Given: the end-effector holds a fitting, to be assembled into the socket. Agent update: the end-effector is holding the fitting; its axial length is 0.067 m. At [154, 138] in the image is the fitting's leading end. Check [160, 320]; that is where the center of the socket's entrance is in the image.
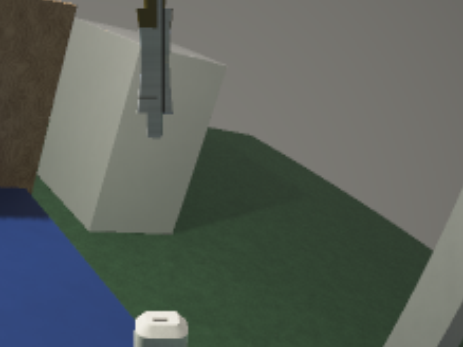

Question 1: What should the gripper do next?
Tilt the fitting's back end 11.2 degrees to the near side, pivoting on its tip. Roll it 5.6 degrees counterclockwise, as seen from its back end. Move the fitting 3.1 mm right and 1.5 mm to the near side. Then push it straight in.
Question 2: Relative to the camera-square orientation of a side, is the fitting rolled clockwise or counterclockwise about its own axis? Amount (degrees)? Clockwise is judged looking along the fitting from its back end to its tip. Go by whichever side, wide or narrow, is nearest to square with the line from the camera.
Unclear from this view: somewhere between 42.0 degrees clockwise and 17.0 degrees counterclockwise. I'd look again from closer, or from another side.
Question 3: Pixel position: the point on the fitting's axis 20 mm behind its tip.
[155, 49]
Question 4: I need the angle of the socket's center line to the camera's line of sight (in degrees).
61.2
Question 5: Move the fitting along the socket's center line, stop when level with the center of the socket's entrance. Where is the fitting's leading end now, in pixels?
[148, 316]
